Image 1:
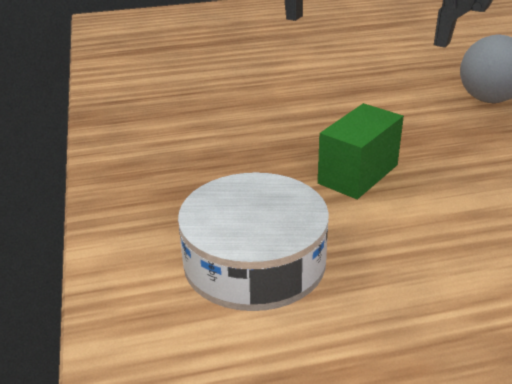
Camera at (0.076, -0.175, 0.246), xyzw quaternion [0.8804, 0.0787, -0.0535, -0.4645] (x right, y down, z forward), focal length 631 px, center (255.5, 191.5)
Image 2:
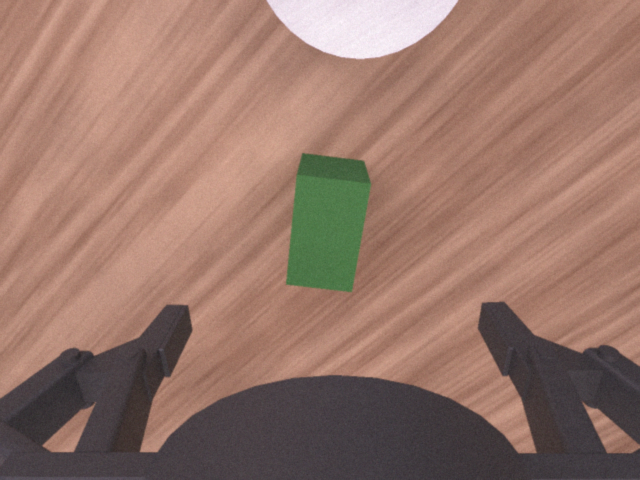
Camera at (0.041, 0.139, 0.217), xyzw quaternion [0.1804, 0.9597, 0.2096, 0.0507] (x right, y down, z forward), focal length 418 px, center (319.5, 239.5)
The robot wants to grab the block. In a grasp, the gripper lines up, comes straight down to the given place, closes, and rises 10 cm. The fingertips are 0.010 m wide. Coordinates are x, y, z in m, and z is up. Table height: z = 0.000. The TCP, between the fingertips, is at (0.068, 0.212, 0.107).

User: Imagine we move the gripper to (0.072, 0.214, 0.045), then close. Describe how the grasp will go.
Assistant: The fingers miss it, and close on air.
